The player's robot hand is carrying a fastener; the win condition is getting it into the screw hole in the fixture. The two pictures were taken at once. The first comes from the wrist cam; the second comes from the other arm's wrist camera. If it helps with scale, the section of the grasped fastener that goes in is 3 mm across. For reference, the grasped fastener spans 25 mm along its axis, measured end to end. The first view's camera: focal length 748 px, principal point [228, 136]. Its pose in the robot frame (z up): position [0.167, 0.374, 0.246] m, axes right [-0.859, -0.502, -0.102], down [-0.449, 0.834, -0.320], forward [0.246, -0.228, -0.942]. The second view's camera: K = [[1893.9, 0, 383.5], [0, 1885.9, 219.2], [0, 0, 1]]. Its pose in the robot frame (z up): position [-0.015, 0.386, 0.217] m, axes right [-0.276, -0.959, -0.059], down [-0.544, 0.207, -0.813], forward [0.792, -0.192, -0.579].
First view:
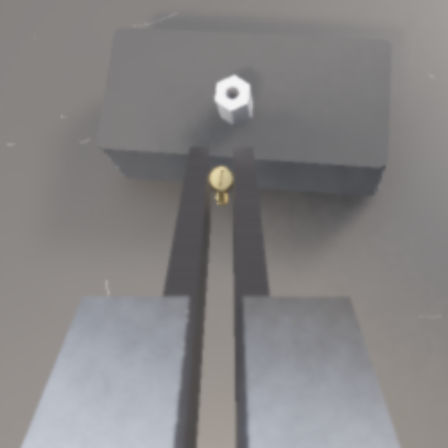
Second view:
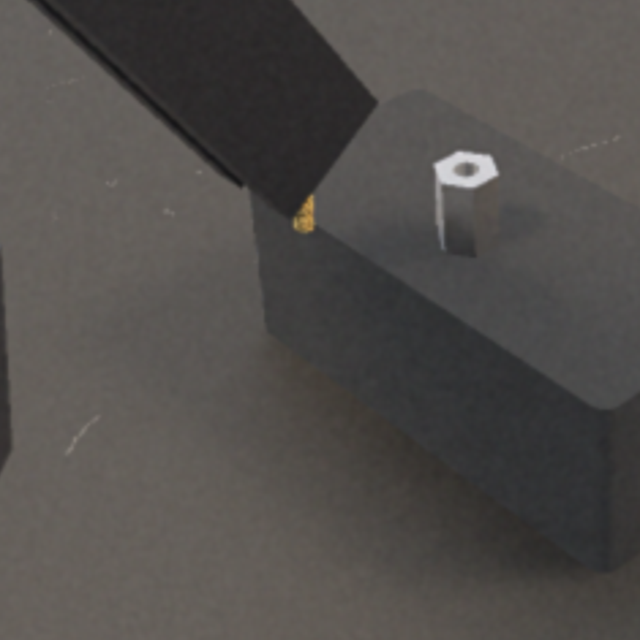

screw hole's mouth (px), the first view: [232, 92]
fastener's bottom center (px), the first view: [222, 200]
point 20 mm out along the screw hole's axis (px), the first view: [225, 64]
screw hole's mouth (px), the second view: [466, 169]
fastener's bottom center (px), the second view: [304, 226]
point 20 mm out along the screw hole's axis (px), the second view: [461, 61]
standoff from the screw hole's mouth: 6.4 mm
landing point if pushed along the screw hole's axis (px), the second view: [307, 261]
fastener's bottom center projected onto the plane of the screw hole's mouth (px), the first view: [224, 206]
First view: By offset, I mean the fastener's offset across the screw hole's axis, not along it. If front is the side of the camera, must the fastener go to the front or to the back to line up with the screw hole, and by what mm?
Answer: To the back, 31.1 mm.
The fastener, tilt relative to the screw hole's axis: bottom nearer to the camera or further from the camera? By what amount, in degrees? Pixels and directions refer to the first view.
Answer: further, 4°
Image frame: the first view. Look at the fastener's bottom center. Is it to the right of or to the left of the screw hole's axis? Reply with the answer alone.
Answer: left
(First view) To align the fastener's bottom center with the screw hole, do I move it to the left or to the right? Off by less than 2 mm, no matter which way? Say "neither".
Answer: right
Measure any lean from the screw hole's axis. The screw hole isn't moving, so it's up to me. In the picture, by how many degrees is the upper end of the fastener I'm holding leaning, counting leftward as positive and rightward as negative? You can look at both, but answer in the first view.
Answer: -5°
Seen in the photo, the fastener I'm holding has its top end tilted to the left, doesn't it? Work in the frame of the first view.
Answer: No
